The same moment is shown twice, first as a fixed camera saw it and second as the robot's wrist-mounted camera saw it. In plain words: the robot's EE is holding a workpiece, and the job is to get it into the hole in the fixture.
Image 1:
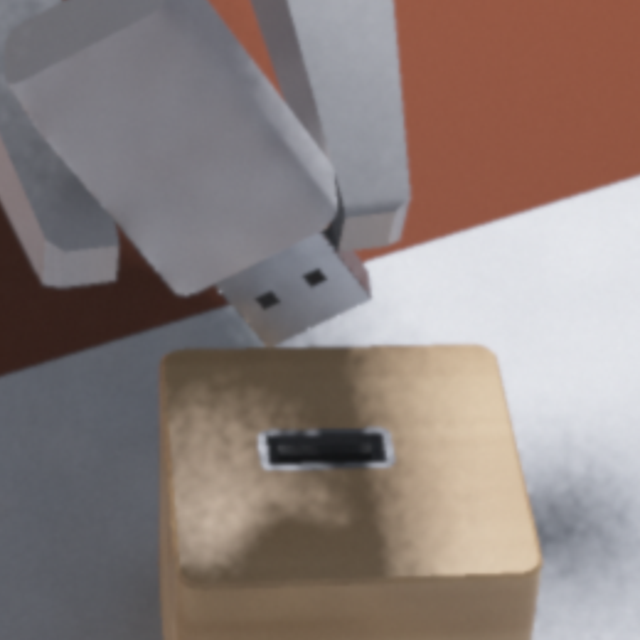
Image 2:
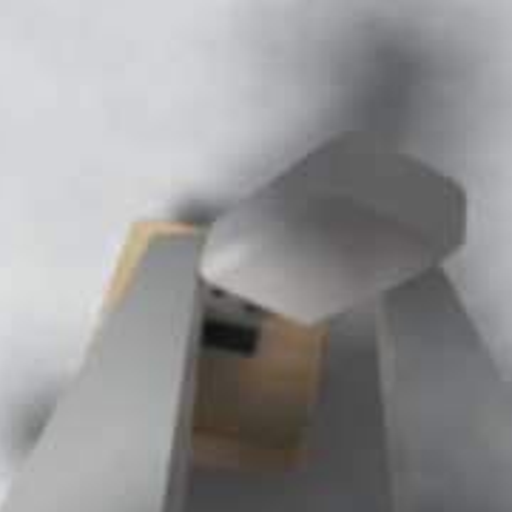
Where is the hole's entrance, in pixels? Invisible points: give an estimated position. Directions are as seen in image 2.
x=218, y=334

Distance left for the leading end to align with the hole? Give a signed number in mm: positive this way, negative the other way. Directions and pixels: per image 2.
+1.1

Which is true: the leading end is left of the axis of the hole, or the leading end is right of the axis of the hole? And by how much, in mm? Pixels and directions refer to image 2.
Right, 1.1 mm

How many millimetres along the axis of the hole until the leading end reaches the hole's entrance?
17.7 mm

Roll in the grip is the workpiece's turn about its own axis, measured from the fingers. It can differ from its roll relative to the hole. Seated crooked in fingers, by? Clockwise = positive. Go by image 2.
+13°

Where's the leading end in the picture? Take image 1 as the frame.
x=319, y=310

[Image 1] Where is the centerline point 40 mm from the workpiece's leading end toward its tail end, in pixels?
x=92, y=27

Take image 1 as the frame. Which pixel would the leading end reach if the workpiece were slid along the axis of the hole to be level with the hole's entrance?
x=311, y=445

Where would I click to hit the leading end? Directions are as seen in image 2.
x=218, y=297

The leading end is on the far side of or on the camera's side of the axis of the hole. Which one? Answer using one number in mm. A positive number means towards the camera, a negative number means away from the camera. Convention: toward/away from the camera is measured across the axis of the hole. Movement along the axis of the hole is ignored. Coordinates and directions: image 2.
+1.1

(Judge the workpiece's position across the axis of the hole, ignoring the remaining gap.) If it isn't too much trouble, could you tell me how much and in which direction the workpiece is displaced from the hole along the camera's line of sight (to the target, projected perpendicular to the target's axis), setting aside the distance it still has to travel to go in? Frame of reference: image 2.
1.1 mm toward the camera

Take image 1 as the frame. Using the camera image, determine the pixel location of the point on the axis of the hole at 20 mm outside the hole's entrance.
x=335, y=295

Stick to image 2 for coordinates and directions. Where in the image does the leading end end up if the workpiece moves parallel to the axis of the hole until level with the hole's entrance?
x=226, y=339

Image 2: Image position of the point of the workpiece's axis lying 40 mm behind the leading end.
x=400, y=193

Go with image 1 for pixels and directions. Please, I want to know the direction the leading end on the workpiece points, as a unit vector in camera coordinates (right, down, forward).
[0.45, 0.59, 0.67]

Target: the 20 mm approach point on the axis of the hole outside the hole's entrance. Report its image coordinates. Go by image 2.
x=208, y=285

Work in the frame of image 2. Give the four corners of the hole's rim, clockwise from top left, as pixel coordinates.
x=185, y=314, x=258, y=328, x=252, y=354, x=177, y=339

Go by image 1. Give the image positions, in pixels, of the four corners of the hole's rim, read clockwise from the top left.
x=265, y=435, x=382, y=432, x=387, y=462, x=268, y=465

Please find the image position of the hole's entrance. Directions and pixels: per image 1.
x=326, y=449

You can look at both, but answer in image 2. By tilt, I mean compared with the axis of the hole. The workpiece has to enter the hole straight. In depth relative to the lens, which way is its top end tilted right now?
Toward the lens

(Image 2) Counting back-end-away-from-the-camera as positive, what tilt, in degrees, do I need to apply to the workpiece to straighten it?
12 degrees

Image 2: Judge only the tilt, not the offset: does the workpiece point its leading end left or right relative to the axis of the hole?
Left

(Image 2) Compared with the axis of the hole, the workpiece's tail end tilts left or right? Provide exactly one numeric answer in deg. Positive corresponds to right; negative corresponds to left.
+31

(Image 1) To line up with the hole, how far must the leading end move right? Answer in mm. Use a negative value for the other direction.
+1.5

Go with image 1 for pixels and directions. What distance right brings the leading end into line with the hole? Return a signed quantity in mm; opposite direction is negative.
+1.5
